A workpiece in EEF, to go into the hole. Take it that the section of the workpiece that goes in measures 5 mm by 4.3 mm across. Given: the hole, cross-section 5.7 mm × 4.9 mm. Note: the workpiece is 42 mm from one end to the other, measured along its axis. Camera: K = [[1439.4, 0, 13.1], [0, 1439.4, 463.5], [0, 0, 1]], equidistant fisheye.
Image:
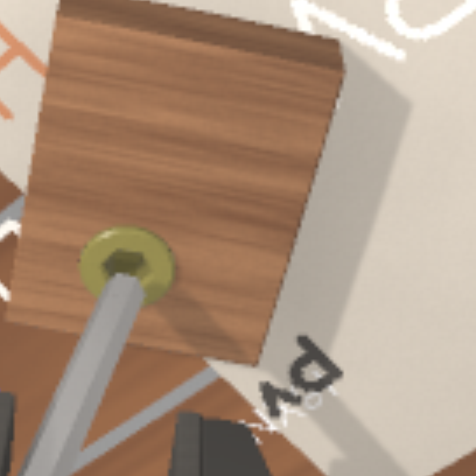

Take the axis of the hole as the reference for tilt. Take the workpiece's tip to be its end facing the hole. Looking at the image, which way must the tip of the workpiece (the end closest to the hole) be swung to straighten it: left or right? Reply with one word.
left
